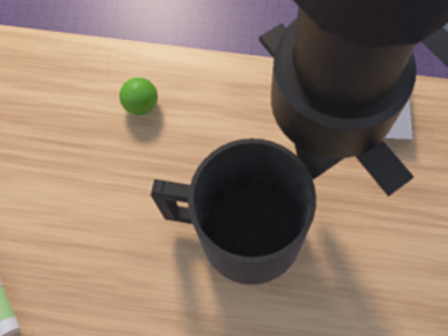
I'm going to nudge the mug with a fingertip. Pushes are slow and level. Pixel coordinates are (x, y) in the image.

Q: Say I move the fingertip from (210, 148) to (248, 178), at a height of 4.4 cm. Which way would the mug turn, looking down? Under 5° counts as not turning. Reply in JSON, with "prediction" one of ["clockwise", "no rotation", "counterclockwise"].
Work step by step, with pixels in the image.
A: In the image, it goes mostly right.
The center of mass is at (244, 218).
The push's line passes above the center of mass.
Pushing right, above the center of mass, turns it clockwise.
Answer: {"prediction": "clockwise"}
